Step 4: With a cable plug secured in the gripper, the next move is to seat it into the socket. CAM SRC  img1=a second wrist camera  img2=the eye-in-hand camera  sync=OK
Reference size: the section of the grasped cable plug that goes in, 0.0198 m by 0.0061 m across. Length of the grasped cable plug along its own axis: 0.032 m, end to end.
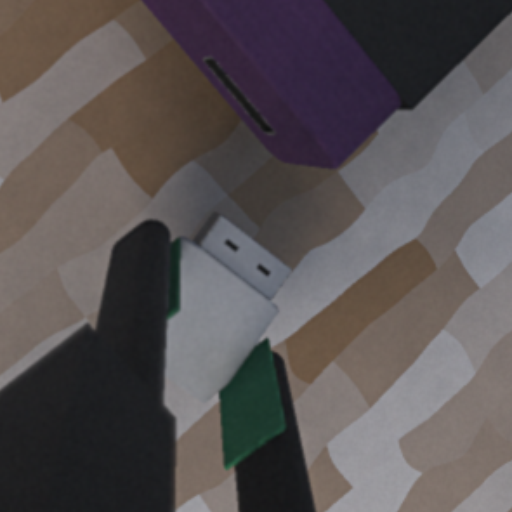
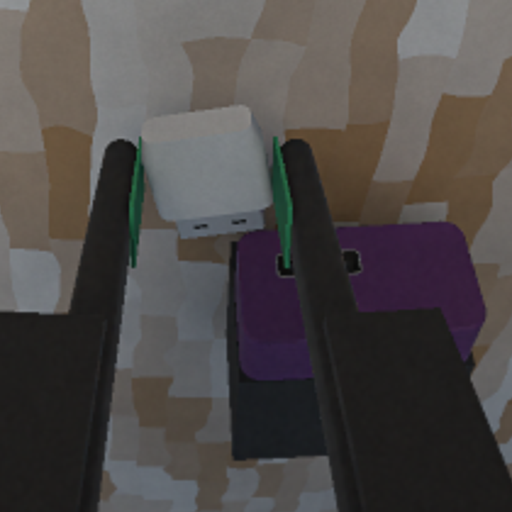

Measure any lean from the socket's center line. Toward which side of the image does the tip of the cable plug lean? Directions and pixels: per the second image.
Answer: Right
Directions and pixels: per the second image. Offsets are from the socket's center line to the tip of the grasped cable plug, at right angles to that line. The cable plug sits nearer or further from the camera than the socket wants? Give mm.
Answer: Nearer, 4.7 mm.
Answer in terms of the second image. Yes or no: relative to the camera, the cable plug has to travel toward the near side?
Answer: No
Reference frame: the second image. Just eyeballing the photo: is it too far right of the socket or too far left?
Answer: It's too far left.
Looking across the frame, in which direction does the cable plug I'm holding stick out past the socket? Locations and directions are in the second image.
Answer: To the left.
